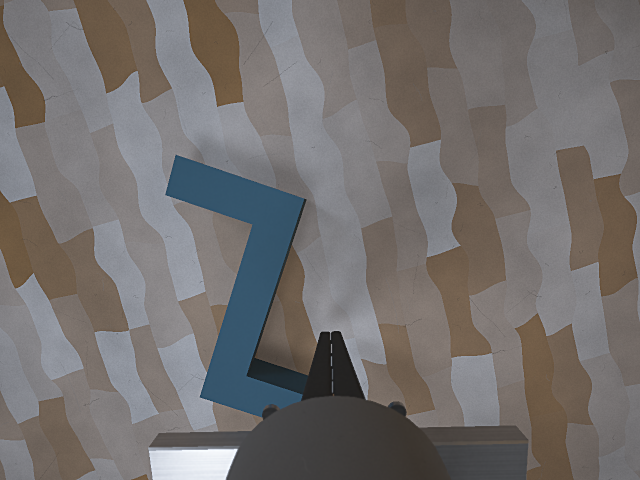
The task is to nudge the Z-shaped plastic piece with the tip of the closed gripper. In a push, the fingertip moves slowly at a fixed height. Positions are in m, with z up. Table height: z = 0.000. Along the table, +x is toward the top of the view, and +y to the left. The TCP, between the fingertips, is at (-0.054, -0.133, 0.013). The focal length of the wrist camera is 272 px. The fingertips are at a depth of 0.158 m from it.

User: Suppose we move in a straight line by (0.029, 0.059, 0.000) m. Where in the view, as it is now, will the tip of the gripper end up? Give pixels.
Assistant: (228, 289)

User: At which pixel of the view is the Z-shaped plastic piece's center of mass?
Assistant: (253, 297)

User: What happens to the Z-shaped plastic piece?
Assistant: It slides along with almost no turn.

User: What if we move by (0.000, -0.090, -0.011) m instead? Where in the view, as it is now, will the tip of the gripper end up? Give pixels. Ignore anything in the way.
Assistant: (477, 331)

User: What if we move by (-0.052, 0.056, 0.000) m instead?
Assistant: (238, 417)

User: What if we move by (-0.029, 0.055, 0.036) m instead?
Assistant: (214, 432)

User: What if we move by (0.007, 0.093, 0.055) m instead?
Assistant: (91, 387)

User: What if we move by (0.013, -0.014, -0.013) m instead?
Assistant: (352, 308)
